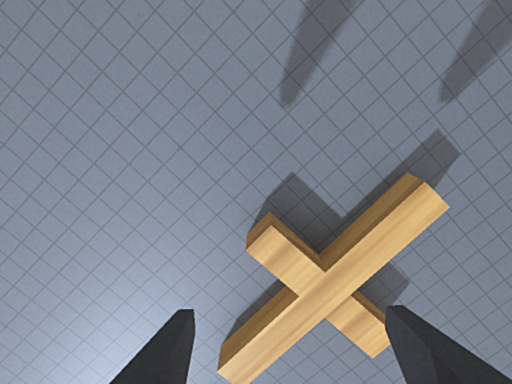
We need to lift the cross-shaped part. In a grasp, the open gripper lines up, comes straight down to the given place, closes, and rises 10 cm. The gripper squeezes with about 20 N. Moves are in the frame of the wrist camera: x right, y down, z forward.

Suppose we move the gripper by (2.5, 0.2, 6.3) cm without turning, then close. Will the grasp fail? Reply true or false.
false

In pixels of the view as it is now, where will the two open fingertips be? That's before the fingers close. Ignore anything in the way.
(259, 280) and (388, 278)
